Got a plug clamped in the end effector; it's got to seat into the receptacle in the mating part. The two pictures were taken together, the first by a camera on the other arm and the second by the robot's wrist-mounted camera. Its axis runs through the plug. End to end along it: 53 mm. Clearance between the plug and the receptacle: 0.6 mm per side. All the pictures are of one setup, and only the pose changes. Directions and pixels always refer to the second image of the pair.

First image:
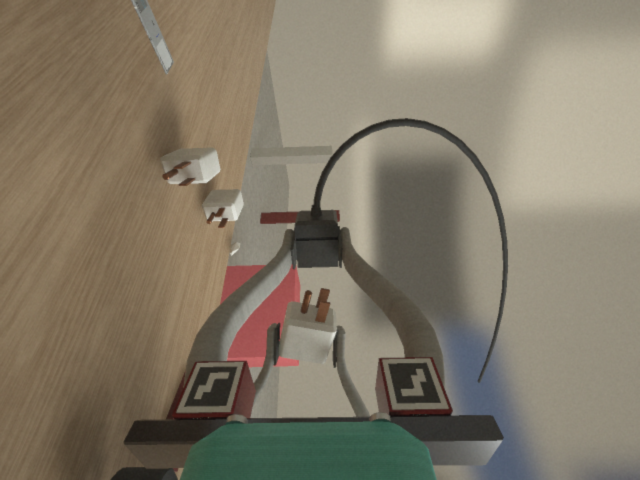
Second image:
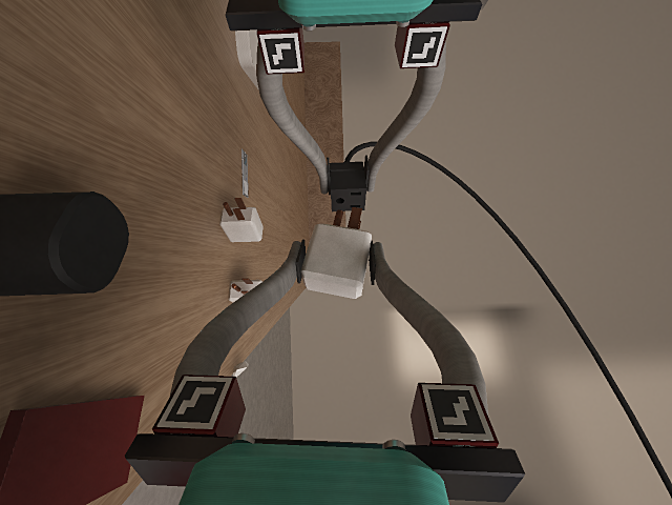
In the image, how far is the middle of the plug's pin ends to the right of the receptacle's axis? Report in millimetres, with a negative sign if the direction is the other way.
-0.3
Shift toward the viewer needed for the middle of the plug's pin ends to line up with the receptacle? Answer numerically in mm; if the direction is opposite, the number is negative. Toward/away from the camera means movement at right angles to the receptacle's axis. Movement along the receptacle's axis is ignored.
-9.6
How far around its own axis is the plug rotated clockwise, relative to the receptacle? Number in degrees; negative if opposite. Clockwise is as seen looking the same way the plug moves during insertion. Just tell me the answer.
0
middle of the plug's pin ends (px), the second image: (349,213)
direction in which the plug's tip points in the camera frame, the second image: [0.22, -0.85, 0.48]

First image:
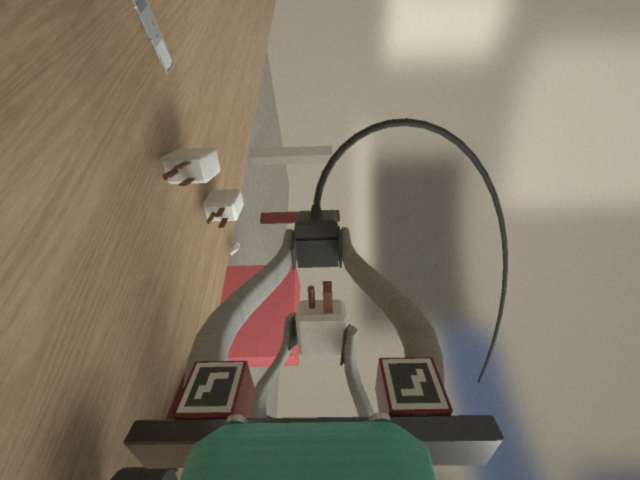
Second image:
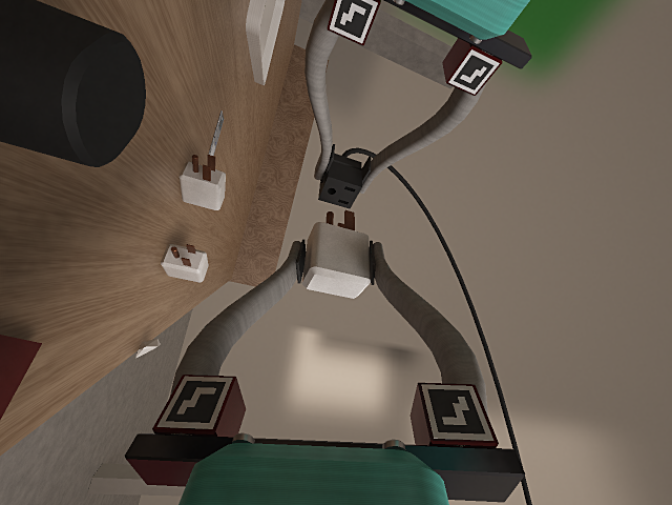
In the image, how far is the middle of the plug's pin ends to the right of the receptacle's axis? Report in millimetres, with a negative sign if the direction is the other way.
0.0
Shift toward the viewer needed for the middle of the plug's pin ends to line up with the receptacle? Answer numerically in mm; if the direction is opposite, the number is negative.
-0.1
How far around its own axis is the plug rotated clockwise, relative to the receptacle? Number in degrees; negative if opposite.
0
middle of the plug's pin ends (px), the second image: (338,215)
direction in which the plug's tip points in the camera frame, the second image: [0.04, -0.80, 0.59]
